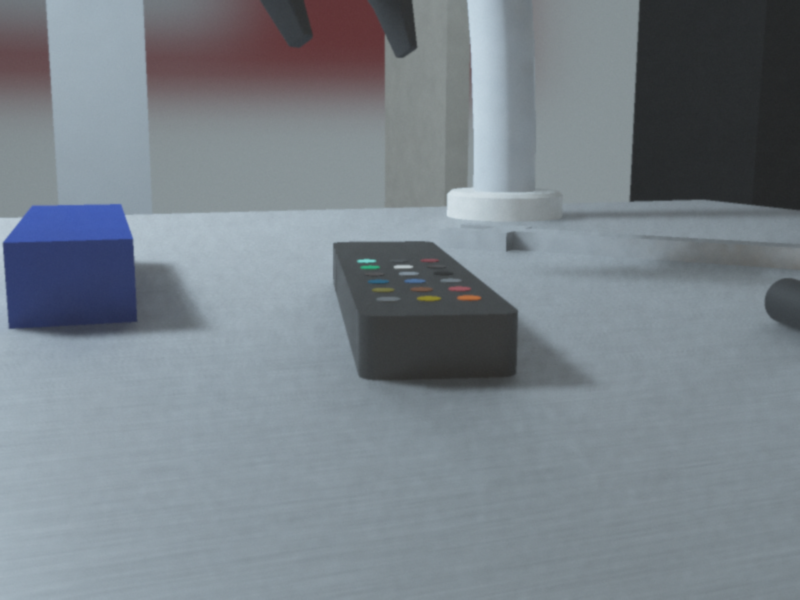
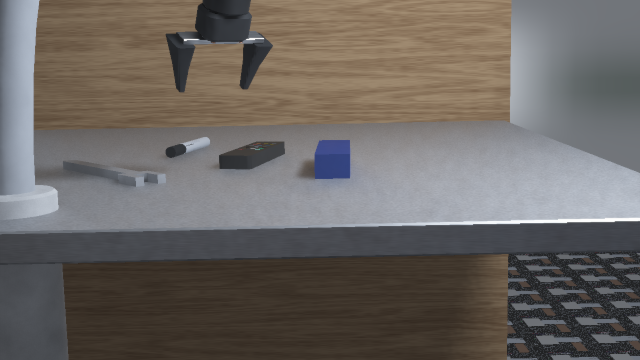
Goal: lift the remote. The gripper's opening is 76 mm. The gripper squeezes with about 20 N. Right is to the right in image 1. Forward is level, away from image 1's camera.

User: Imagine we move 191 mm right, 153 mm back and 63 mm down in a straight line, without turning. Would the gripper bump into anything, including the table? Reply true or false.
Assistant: false
